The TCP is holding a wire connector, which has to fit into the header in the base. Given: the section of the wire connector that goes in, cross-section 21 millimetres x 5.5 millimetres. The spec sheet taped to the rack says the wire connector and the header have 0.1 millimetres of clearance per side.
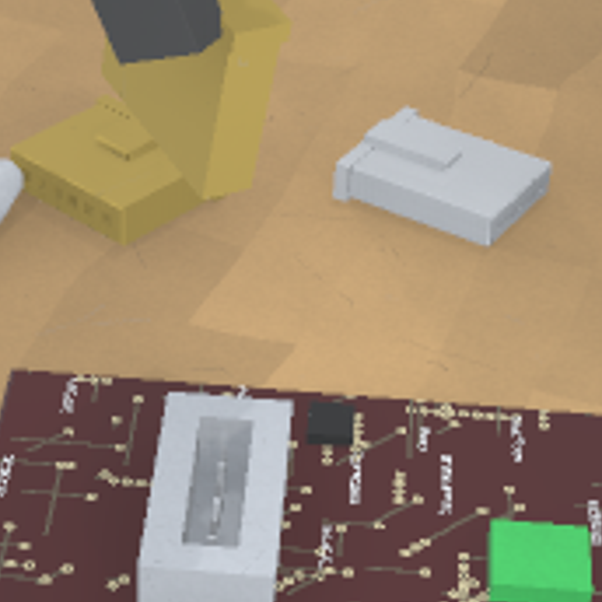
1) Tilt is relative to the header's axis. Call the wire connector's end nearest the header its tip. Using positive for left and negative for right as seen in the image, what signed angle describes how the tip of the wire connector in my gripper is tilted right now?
7°
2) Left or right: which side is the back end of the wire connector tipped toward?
Right
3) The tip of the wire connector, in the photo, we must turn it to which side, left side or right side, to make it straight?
right
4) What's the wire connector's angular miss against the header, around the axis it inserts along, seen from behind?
35 degrees counterclockwise
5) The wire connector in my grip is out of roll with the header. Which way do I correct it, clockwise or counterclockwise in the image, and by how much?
Clockwise, by 35°.
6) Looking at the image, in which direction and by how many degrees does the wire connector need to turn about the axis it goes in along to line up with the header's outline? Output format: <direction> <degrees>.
clockwise 35
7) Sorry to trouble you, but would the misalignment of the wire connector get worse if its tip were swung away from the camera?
Yes
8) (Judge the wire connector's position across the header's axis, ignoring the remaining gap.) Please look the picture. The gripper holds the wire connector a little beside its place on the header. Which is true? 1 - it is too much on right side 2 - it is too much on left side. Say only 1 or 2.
2
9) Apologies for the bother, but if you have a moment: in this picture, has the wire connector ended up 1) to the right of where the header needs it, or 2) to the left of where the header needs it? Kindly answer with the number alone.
2
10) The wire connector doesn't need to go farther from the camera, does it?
No, it doesn't.
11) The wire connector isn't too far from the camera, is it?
Yes, it is.
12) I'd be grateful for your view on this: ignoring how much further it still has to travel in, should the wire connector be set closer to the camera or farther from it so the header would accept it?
closer
